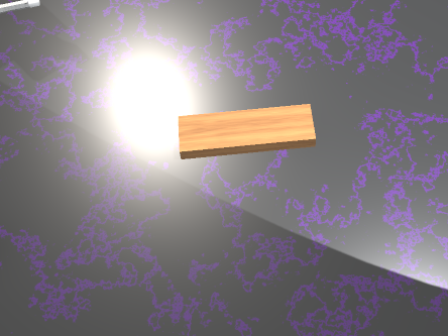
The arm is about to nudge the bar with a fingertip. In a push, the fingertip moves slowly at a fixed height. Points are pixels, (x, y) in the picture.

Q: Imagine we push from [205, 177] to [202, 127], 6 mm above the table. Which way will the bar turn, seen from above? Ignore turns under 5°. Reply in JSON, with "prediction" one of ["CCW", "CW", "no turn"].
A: {"prediction": "CW"}
